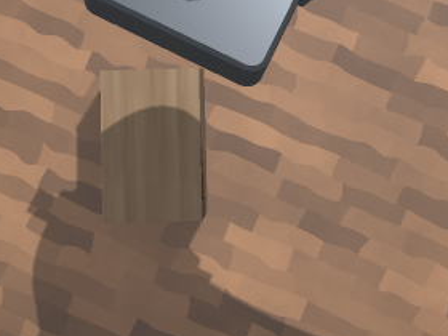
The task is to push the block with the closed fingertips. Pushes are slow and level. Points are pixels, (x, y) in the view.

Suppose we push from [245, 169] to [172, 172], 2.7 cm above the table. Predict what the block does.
It slides, and turns clockwise by about 20° (seen from above).
